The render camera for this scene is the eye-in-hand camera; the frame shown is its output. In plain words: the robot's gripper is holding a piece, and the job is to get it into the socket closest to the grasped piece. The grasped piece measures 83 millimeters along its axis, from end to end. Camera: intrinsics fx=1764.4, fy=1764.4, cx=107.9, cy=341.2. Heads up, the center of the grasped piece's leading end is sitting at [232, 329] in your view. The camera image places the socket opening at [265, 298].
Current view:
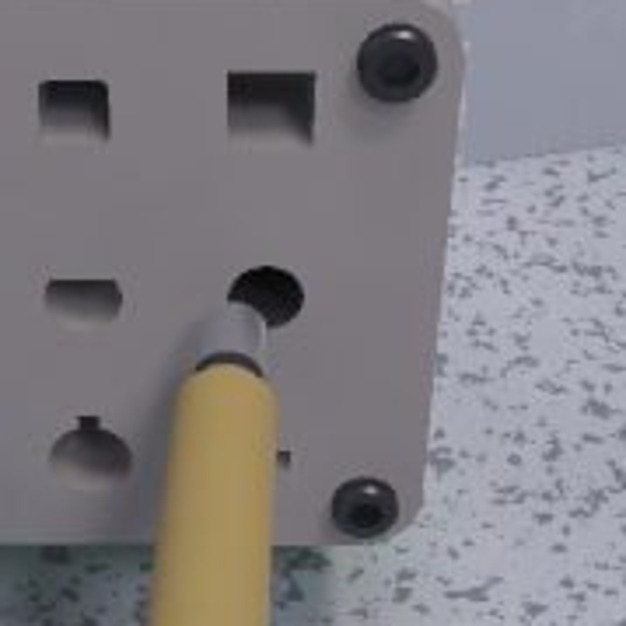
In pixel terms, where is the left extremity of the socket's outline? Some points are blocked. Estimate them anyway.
[227, 299]
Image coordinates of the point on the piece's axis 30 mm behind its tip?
[213, 557]
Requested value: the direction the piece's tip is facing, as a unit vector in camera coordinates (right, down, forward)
[0.11, -0.56, 0.82]
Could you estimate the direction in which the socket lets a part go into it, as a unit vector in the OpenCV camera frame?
[0.04, -0.59, 0.81]
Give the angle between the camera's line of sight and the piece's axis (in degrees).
33.6 degrees
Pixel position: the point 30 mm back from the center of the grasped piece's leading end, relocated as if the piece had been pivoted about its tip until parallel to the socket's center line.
[239, 568]
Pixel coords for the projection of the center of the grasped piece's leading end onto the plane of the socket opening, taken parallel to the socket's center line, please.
[232, 299]
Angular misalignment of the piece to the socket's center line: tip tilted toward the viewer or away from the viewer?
Away
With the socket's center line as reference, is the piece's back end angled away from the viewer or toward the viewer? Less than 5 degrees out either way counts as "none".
none
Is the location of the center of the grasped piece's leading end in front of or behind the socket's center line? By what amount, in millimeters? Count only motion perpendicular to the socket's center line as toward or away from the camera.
Behind, 0.1 mm
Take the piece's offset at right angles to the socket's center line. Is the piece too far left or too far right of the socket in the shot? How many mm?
Left, 3.0 mm
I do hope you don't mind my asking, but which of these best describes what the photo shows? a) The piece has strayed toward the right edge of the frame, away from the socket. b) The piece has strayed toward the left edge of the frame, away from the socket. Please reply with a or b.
b
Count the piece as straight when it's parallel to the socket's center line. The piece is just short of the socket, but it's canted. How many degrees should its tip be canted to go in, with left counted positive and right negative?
+3.5°
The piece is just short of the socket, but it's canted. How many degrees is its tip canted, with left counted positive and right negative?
-3.5°
